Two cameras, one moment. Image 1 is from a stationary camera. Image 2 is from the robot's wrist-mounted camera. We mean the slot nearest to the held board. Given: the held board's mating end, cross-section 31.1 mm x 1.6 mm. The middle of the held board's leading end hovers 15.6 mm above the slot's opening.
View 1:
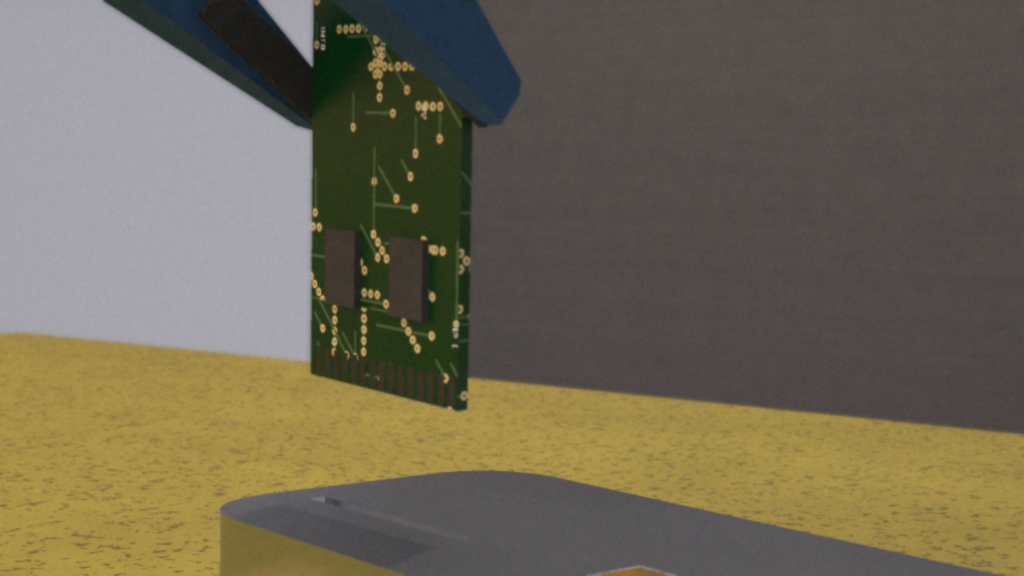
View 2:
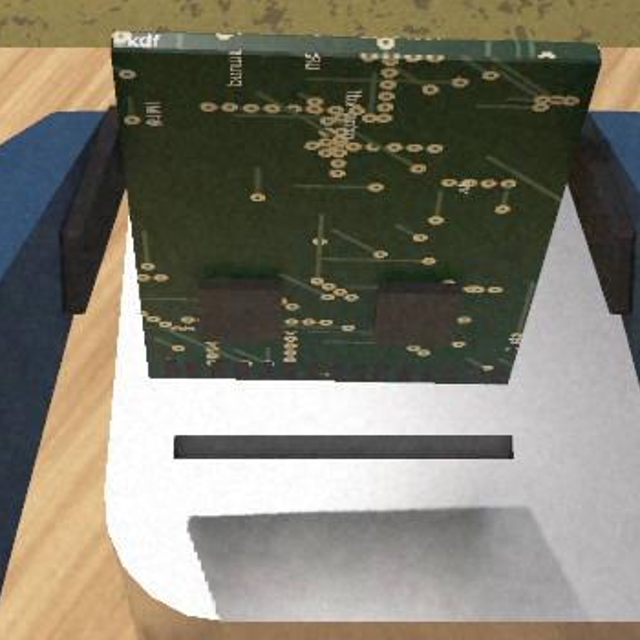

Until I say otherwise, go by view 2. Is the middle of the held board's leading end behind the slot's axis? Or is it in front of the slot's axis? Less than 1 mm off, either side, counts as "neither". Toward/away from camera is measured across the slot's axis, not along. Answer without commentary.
neither
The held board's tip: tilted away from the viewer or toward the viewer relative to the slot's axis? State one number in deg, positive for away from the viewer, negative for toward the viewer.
2
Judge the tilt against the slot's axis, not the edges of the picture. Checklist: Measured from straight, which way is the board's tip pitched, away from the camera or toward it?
The tip is pitched 2° away from the camera.
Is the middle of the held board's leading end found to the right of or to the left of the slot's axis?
Left
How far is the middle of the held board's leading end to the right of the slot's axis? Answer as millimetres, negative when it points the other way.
-1.2
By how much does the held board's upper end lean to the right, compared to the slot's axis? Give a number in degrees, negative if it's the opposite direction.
2
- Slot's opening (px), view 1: (388, 517)
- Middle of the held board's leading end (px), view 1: (384, 391)
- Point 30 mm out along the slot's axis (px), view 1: (391, 275)
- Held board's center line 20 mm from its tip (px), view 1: (386, 230)
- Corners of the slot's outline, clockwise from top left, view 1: (309, 498), (324, 496), (476, 538), (460, 541)
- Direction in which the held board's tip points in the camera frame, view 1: [-0.02, 0.99, 0.11]
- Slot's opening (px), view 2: (343, 447)
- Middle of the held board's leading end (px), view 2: (328, 373)
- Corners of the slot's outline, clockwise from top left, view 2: (174, 435), (512, 435), (513, 459), (172, 459)
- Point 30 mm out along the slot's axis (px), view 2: (342, 295)
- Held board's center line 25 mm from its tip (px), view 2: (340, 238)
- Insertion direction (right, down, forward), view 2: [0.00, 0.61, 0.79]
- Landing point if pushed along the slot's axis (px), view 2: (330, 446)
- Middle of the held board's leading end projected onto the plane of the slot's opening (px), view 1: (382, 515)
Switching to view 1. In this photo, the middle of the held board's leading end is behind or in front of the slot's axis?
Behind
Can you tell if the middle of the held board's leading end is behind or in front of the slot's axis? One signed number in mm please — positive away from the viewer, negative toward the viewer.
1.0
